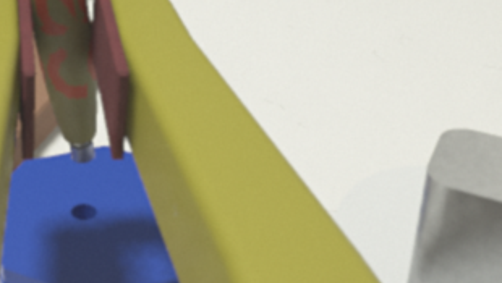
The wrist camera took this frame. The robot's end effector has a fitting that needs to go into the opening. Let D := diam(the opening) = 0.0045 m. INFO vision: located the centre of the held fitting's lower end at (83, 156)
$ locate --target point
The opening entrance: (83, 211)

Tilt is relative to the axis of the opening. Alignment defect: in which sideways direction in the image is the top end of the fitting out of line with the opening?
Left
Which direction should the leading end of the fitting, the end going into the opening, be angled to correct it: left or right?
left
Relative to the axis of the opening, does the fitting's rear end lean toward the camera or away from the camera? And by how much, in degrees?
5.0° toward
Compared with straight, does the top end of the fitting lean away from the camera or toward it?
toward
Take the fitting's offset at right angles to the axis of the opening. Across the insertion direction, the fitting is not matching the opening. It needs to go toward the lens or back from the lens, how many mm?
Back from the lens, 6 mm.
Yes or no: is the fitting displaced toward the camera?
Yes
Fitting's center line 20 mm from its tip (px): (66, 56)
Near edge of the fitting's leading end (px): (83, 164)
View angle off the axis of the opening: 52.0°
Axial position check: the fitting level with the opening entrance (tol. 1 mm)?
No
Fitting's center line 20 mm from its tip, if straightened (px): (81, 49)
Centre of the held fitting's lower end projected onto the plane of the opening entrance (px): (84, 231)
